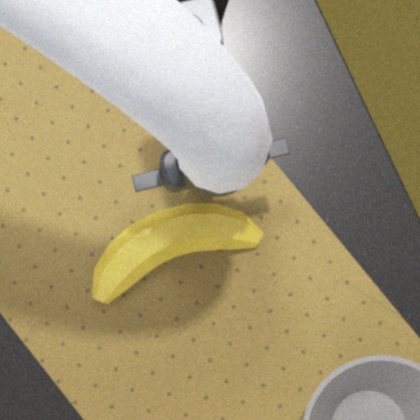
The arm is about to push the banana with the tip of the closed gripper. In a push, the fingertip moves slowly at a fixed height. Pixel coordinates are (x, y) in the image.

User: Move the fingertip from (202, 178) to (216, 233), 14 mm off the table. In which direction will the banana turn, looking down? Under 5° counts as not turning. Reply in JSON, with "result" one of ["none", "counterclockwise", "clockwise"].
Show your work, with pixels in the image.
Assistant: In the image, it goes mostly down.
The center of mass is at (169, 242).
The push's line passes right of the center of mass.
Pushing down, right of the center of mass, turns it clockwise.
Answer: {"result": "clockwise"}
